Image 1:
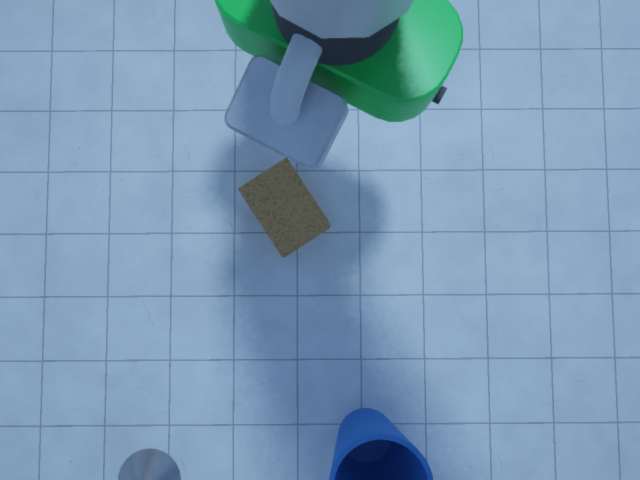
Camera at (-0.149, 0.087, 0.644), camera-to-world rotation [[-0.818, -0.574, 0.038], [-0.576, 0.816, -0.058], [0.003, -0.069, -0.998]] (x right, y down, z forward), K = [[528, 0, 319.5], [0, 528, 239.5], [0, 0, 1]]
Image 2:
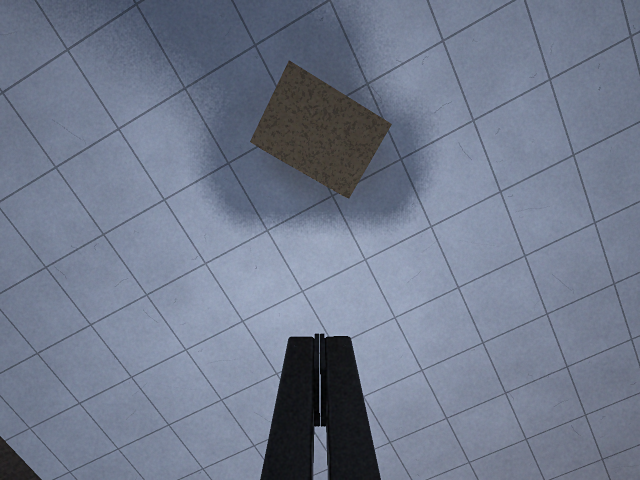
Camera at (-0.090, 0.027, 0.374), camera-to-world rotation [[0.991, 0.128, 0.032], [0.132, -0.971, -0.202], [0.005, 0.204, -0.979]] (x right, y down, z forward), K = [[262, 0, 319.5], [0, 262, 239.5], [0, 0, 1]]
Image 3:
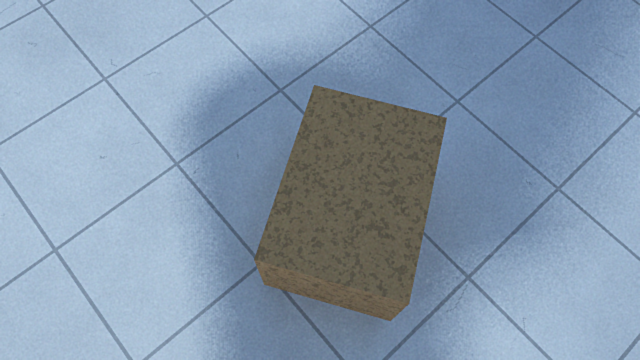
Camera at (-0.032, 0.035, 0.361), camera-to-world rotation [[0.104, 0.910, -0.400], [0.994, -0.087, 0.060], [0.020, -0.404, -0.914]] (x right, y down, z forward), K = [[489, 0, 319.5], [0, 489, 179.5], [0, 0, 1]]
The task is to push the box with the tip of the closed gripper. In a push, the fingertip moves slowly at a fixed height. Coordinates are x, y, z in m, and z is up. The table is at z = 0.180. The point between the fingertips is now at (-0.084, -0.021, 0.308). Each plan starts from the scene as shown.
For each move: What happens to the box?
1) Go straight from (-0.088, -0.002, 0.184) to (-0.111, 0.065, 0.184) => It slides, and turns clockwise by about 20° (seen from above).
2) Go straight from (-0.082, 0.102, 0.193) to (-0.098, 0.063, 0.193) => It slides, and turns counterclockwise by about 25° (seen from above).
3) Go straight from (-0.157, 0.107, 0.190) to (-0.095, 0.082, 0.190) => It slides, and turns clockwise by about 30° (seen from above).
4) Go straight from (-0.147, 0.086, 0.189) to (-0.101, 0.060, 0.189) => It slides along with almost no turn.
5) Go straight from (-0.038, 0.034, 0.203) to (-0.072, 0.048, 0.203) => It slides along with almost no turn.
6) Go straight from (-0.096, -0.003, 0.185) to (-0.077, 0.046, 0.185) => It slides, and turns counterclockwise by about 35° (seen from above).
